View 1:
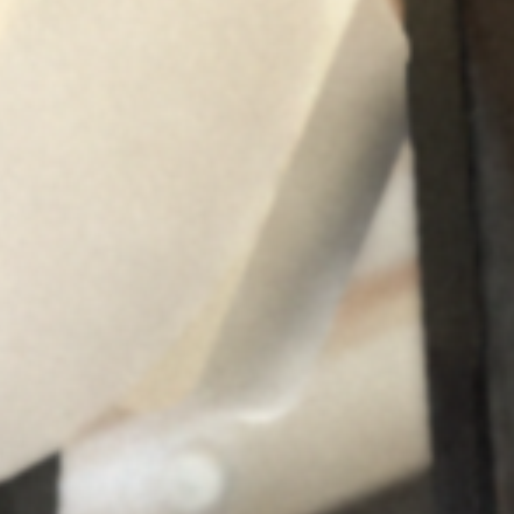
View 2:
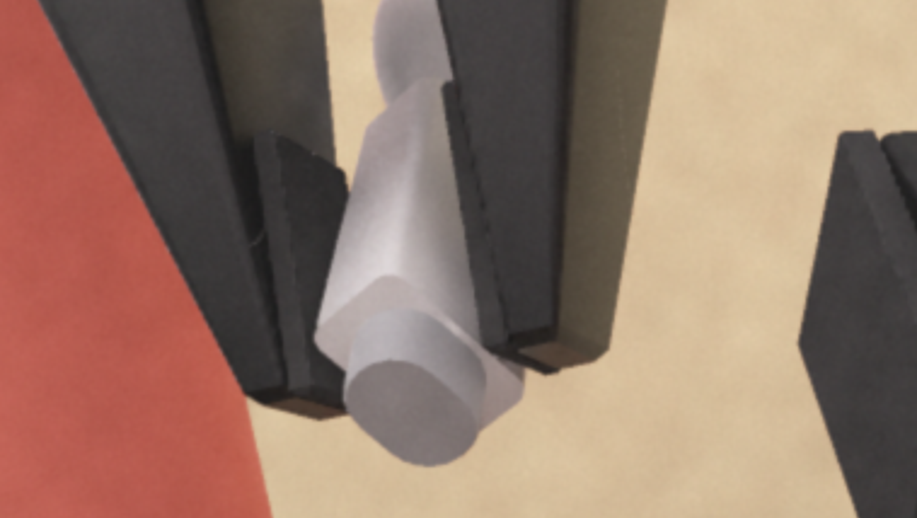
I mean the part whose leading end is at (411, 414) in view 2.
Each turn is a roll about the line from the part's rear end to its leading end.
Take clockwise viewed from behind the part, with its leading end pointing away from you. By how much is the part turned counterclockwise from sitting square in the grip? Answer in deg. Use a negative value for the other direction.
-26.1
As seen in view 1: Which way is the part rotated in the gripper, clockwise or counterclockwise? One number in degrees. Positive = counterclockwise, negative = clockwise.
-26.1
